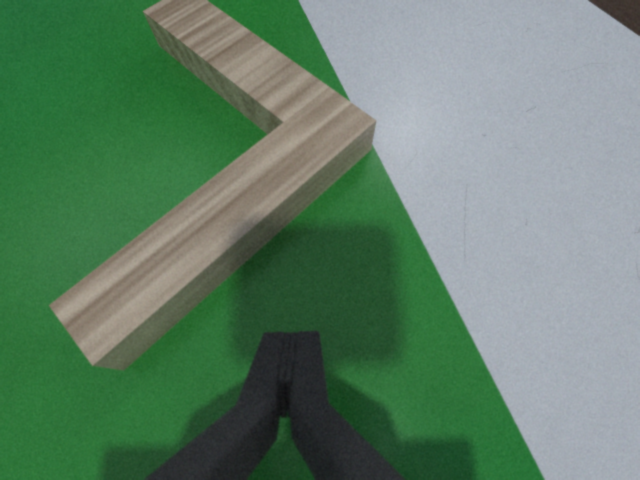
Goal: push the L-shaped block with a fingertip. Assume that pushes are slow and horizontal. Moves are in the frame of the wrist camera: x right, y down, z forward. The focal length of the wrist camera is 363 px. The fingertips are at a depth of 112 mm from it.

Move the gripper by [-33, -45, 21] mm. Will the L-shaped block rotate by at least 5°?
Yes.
